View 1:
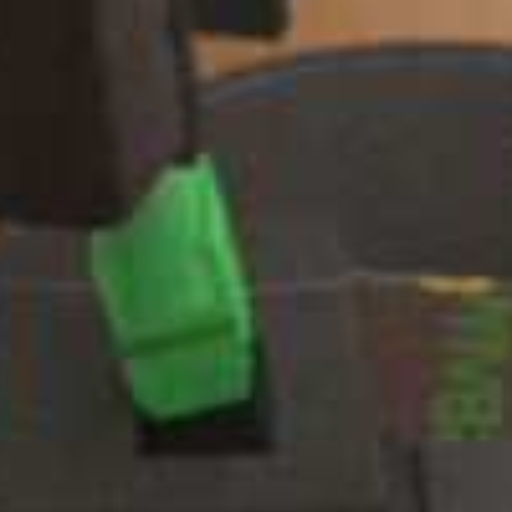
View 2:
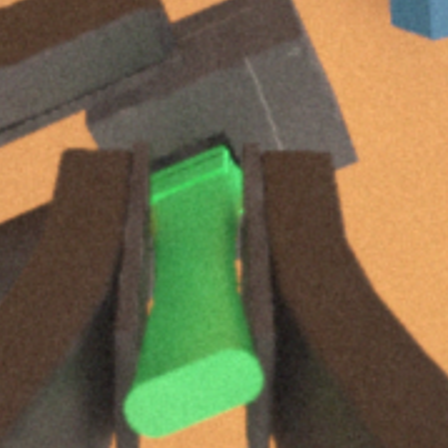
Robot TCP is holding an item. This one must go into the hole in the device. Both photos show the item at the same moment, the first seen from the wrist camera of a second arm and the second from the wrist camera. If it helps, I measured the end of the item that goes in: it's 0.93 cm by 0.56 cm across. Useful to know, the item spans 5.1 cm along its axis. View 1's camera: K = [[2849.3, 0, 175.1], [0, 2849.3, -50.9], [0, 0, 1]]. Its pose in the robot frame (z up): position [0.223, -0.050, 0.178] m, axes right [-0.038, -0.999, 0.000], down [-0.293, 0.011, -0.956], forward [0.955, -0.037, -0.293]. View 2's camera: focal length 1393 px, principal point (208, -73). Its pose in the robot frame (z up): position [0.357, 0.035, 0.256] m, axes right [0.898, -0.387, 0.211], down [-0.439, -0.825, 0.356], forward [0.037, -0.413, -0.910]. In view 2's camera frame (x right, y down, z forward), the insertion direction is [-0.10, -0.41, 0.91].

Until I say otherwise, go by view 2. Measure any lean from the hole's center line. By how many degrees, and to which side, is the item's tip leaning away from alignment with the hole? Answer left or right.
3 degrees, right
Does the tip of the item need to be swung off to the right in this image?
No.
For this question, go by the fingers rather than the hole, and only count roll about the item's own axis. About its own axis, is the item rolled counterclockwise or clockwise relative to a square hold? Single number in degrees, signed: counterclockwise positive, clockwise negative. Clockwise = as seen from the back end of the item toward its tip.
24
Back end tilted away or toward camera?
toward
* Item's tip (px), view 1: (200, 367)
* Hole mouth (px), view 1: (201, 395)
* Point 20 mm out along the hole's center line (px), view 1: (204, 24)
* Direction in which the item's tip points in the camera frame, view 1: [0.26, 0.88, 0.39]
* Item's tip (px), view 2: (196, 176)
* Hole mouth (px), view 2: (195, 168)
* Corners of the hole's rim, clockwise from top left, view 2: (146, 164), (223, 132), (244, 172), (167, 204)
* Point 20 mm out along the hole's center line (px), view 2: (213, 275)
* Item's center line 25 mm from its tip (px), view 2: (195, 262)
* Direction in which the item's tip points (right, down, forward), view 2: [0.00, -0.17, 0.99]
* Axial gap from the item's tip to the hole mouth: 1.6 mm
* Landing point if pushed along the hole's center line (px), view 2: (195, 168)
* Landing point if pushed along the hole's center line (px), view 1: (199, 395)
